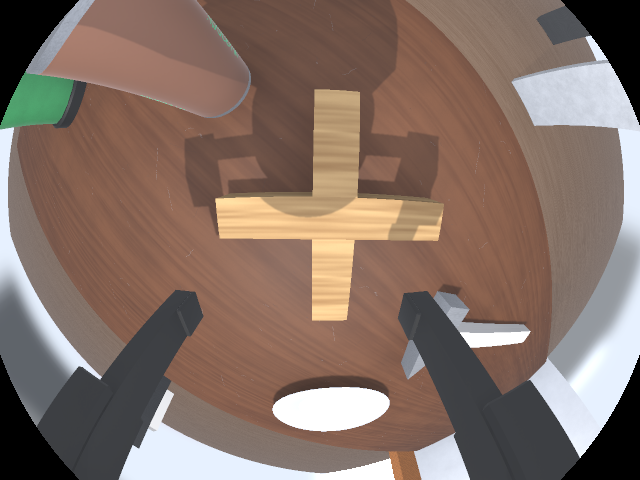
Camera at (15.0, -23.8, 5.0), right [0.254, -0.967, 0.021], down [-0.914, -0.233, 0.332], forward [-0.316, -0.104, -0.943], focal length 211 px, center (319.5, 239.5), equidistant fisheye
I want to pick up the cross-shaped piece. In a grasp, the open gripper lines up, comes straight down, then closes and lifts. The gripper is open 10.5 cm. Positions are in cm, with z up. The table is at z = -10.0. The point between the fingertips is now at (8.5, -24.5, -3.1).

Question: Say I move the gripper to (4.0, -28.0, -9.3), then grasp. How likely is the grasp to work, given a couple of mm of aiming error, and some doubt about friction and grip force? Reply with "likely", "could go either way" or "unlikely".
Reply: could go either way

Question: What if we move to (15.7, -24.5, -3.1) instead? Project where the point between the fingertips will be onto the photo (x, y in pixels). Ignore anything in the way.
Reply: (338, 154)

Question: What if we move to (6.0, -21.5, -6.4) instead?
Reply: (249, 297)
